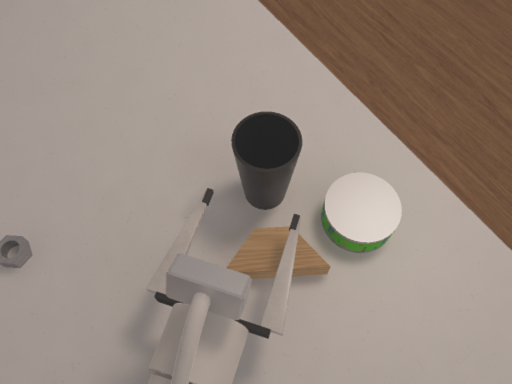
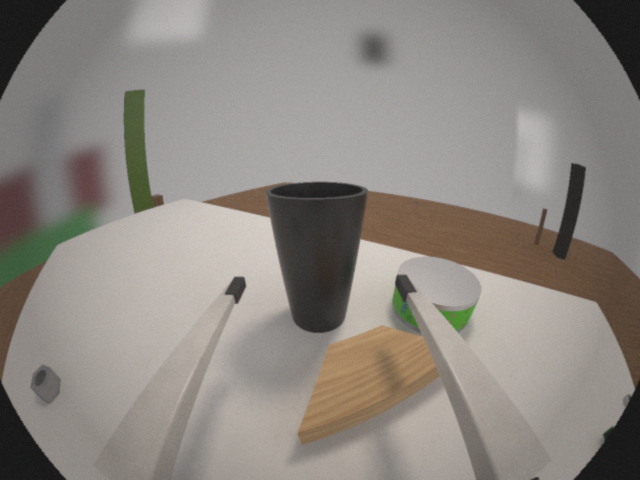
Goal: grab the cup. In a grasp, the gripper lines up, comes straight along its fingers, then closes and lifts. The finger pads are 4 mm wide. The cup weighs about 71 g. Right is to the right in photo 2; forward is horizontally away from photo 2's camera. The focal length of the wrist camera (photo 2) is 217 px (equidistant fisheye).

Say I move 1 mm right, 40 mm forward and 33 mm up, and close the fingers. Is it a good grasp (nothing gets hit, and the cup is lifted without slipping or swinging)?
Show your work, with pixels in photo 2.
Open fingertips: (258, 208) and (384, 206)
Their height above the table: 103 mm
Way in: clear.
The fingers overlap it by 25 mm from their tips.
Width at the pads: 65 mm
Once gripped, the pads press on it about 20° from head-on.
Weight: about 71 g
Center of mass: (317, 261)
The pads can hold that.
Answer: Yes
